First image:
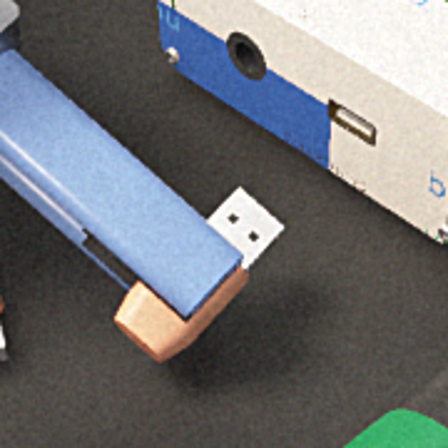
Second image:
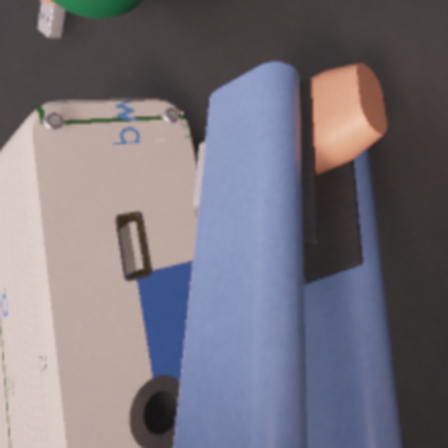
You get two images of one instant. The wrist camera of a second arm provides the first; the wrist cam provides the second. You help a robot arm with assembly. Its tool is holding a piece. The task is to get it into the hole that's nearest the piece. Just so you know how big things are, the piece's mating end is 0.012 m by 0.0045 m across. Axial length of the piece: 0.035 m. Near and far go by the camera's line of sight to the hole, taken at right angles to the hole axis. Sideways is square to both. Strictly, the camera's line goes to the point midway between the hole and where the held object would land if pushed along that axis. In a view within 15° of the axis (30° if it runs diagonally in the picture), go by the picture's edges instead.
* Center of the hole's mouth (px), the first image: x=351, y=122
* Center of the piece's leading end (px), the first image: x=260, y=210
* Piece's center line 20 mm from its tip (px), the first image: x=192, y=282
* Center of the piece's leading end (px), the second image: x=205, y=178
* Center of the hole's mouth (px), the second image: x=133, y=245
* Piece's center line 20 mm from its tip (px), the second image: x=293, y=135
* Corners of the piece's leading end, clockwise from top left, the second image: x=198, y=144, x=217, y=154, x=211, y=214, x=191, y=205
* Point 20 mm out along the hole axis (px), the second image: x=178, y=219
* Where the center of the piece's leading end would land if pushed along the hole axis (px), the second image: x=129, y=226
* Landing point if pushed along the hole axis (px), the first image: x=366, y=130
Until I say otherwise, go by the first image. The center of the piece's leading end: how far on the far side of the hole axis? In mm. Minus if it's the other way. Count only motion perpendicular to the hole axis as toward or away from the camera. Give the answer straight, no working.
-2.5
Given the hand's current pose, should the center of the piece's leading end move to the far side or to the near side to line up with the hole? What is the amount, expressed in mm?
2.5 mm to the far side
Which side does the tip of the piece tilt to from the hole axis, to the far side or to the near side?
Near side
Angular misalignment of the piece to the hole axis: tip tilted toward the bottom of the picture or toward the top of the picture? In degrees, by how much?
9.3° up
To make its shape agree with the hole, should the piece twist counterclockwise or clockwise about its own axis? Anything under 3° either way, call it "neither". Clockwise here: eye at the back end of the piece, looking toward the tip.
Counterclockwise
